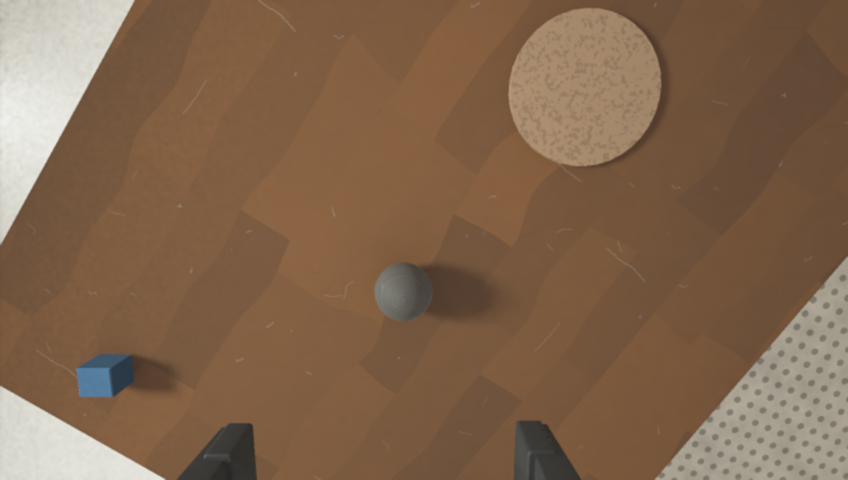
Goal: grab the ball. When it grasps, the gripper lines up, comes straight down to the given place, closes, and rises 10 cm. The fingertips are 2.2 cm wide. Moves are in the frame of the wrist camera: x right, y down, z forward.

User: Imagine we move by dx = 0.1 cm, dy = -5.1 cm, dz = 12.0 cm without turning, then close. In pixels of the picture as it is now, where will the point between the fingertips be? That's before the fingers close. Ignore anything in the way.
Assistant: [406, 265]

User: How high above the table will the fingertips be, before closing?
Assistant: 1.8 cm

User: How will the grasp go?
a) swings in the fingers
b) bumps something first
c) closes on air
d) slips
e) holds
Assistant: e
